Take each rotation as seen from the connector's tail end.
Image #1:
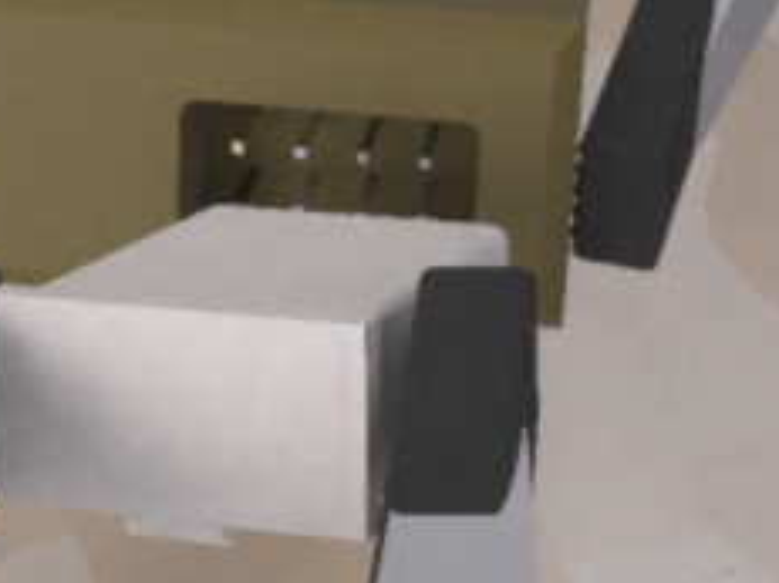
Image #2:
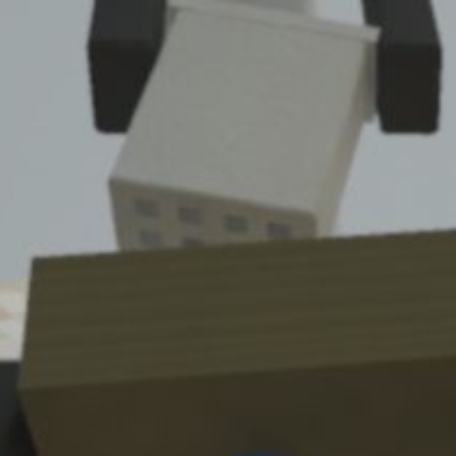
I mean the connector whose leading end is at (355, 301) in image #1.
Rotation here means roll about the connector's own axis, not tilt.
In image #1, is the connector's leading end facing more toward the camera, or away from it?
away
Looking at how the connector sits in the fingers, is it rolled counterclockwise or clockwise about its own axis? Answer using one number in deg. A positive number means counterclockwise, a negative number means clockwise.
-0.6
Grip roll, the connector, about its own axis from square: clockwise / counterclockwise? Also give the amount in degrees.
0.6° clockwise
